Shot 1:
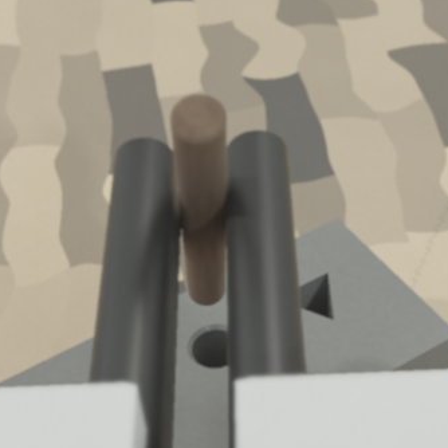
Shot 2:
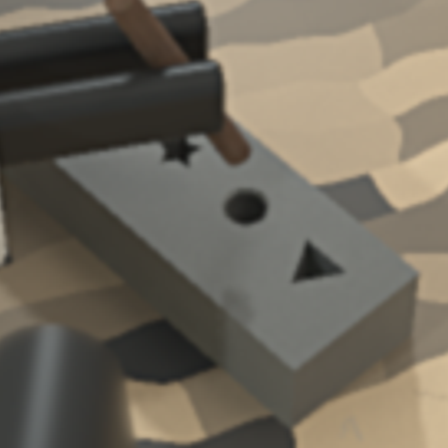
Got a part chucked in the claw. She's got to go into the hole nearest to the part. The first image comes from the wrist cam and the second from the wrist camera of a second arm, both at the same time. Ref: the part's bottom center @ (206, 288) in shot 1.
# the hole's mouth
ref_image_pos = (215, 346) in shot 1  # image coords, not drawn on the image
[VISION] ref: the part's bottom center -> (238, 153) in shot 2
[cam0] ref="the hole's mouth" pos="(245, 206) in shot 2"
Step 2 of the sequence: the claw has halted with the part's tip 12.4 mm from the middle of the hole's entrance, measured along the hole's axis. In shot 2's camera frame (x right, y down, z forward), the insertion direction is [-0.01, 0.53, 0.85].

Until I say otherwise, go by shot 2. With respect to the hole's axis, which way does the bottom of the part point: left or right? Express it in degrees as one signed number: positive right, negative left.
22
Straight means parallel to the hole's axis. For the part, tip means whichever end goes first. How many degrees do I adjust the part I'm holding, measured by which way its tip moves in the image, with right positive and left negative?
-22°
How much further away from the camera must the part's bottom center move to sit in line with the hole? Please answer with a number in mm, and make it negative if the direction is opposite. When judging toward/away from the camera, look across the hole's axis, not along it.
0.2
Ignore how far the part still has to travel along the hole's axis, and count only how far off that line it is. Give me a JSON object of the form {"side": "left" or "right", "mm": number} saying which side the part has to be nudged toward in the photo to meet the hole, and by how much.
{"side": "right", "mm": 1.2}
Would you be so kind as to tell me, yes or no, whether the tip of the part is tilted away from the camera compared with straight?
Yes
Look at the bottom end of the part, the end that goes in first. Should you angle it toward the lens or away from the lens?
toward
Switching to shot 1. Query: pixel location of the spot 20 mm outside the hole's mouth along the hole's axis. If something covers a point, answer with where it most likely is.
(202, 236)
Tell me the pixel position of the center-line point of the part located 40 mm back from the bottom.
(198, 130)
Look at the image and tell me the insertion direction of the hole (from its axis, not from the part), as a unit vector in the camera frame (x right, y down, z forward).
[0.10, 0.73, 0.68]
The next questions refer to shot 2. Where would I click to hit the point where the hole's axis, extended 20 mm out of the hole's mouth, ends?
(246, 118)
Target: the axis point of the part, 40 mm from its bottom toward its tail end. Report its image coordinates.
(125, 5)
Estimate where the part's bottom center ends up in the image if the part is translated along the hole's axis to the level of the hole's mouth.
(237, 207)
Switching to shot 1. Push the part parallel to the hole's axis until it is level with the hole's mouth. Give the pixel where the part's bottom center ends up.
(214, 353)
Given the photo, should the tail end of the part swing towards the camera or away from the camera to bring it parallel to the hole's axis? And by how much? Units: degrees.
Away, 24 degrees
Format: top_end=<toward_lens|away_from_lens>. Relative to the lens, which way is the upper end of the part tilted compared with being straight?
top_end=toward_lens
